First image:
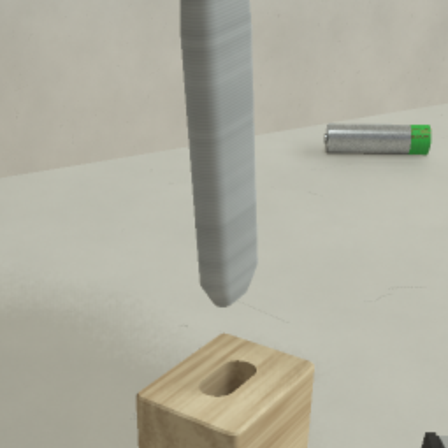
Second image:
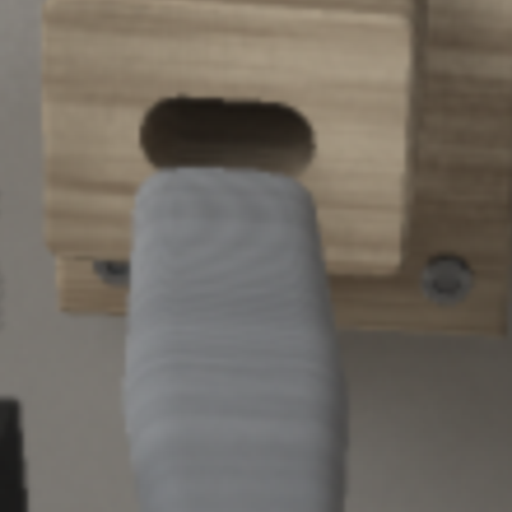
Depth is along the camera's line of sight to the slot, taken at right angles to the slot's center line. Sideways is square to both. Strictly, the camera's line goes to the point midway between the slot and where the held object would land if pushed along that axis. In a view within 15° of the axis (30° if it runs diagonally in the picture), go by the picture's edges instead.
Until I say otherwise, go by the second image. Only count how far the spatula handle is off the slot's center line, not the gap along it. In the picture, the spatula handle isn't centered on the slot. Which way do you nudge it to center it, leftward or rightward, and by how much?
Leftward, 1 mm

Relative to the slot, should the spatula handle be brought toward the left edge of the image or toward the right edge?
It should be brought toward the left edge.

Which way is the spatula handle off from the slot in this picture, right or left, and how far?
Right, 1 mm

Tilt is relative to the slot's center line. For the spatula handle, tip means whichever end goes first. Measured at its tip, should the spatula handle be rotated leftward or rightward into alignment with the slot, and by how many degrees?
Rightward, 7°

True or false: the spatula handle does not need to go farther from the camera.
False

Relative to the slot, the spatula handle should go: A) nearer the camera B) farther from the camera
B

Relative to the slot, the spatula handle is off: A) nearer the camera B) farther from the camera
A
